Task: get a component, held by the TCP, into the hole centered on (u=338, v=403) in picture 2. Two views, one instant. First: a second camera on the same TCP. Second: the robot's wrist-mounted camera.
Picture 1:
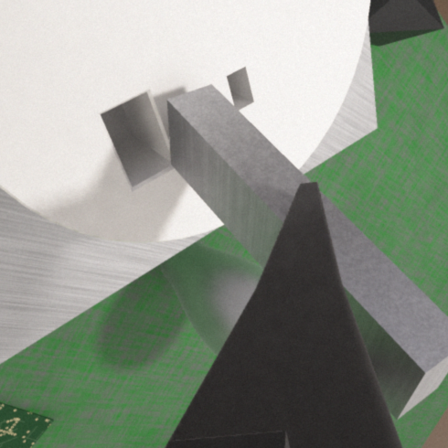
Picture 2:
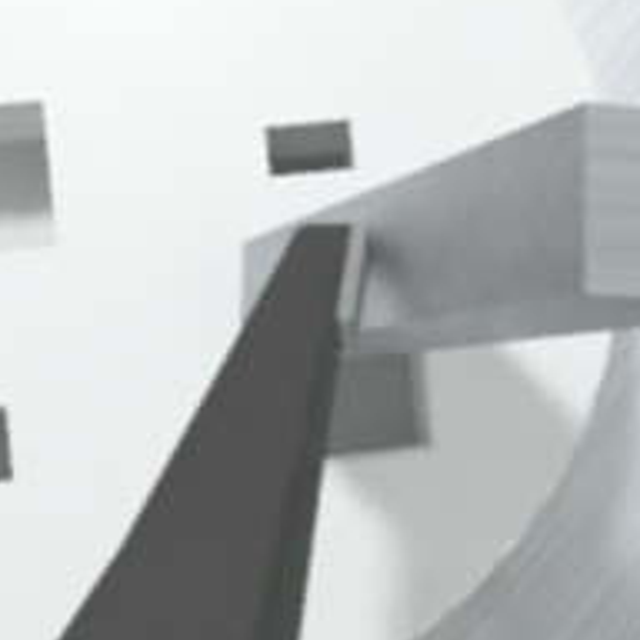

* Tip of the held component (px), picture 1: [190, 125]
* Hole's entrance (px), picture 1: [140, 141]
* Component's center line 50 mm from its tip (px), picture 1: [282, 223]
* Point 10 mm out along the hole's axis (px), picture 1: [155, 152]
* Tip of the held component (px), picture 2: [327, 298]
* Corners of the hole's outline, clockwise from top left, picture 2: [243, 360], [419, 340], [431, 445], [254, 467]
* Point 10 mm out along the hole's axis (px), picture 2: [338, 402]
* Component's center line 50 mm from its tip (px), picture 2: [449, 270]
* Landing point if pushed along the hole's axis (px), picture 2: [327, 301]
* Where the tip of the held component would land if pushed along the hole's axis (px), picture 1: [182, 120]

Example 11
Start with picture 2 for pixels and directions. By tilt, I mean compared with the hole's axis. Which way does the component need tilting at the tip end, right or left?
Right

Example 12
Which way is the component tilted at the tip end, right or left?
Left

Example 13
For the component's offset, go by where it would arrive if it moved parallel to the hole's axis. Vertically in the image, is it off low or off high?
High

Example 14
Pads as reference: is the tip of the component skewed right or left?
Left

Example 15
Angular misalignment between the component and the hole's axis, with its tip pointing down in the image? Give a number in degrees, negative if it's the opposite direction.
-1

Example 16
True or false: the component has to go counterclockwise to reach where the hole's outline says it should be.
True.

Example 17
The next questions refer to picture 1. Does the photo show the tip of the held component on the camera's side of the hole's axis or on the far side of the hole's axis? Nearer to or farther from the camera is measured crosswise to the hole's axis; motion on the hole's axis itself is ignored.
Far side

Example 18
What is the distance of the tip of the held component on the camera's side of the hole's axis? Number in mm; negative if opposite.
-9.0
